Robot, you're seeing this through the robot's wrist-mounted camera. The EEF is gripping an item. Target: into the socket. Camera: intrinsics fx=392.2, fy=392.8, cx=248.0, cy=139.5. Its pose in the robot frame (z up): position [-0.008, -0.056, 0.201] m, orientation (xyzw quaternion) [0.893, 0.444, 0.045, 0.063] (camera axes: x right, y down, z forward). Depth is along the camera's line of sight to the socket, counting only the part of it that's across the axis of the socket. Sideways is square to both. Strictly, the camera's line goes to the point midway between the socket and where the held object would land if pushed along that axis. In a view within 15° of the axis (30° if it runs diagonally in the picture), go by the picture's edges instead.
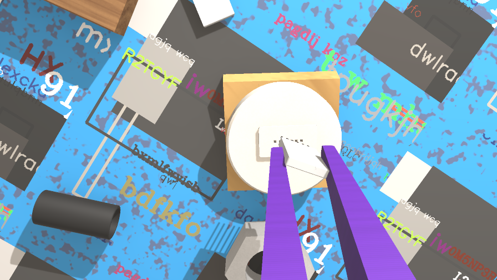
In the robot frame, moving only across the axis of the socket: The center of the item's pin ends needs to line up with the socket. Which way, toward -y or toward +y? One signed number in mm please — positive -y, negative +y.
3

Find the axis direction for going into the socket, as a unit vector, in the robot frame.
[-0.11, 0.08, -0.99]

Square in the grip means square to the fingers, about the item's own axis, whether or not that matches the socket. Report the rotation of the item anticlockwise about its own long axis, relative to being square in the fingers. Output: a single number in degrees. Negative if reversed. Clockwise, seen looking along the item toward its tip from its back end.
-22

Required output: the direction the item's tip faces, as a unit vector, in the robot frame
[-0.11, 0.08, -0.99]

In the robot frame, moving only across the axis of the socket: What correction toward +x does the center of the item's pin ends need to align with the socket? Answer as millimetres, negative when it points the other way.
2

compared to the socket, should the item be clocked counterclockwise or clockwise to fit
counterclockwise

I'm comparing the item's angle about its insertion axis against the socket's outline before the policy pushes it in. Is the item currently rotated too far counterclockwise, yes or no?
No.

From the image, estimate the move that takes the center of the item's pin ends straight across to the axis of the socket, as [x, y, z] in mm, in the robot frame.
[1.5, -3.0, -0.4]

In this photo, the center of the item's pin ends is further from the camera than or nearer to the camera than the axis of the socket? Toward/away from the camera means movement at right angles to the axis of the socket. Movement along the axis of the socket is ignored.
Nearer

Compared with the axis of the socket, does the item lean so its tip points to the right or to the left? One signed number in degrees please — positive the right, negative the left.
0

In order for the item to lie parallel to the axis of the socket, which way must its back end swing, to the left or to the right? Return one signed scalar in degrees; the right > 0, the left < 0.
0

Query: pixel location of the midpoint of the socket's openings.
[288, 141]

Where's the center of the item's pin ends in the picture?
[294, 141]

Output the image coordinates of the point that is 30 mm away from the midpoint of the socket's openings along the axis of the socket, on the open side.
[297, 162]

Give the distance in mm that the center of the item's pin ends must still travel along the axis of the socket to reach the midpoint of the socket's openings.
11 mm

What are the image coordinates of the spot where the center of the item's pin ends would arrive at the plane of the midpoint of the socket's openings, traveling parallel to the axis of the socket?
[291, 135]

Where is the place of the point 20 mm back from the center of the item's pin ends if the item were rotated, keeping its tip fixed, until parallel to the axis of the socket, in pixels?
[301, 156]
